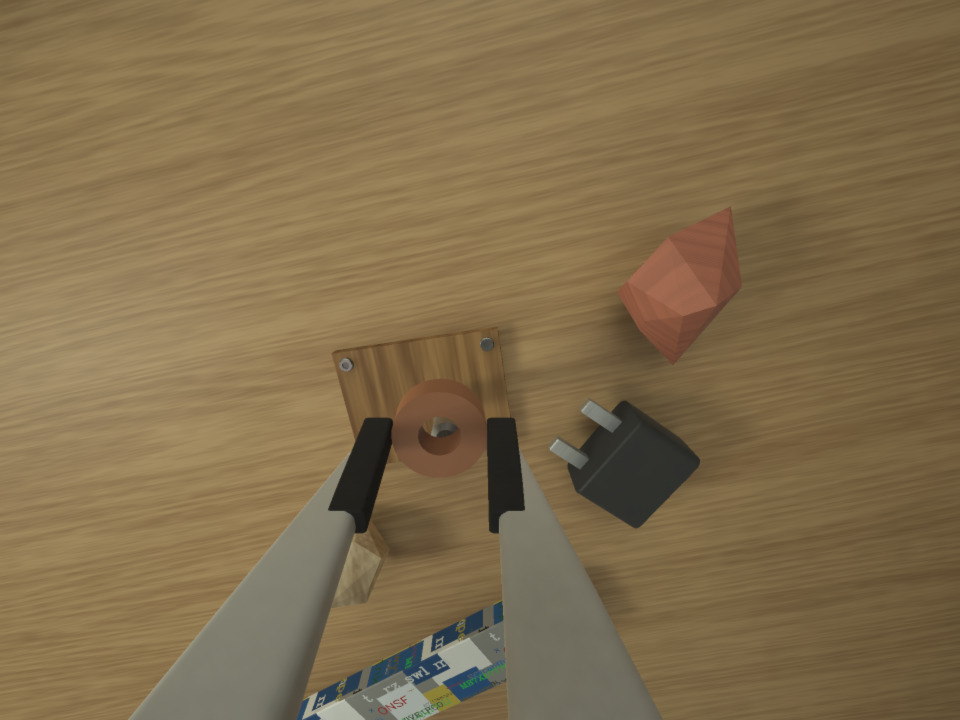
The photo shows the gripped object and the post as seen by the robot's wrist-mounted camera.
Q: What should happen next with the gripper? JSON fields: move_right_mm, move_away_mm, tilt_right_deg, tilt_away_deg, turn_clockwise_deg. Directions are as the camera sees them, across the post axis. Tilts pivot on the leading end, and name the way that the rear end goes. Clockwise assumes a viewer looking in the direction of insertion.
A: {"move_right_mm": 2.9, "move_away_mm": 9.1, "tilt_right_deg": -3, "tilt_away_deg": 0, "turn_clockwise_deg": 0}

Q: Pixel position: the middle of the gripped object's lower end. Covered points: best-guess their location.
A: [440, 419]

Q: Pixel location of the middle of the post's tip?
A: [445, 438]

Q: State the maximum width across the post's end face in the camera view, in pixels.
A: 20 px

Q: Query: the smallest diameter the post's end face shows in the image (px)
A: 18 px

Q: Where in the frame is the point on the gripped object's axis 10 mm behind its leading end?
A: [439, 433]

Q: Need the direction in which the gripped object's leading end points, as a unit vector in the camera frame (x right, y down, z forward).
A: [-0.06, -0.31, 0.95]

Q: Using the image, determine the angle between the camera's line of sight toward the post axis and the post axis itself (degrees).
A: 29°

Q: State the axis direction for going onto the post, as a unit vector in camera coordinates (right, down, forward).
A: [0.00, -0.31, 0.95]

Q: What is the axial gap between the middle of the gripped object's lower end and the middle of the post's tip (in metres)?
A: 0.0040 m

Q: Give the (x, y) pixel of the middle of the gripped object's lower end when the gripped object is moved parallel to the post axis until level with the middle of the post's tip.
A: [441, 414]

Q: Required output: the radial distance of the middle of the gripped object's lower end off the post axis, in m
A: 0.0095 m
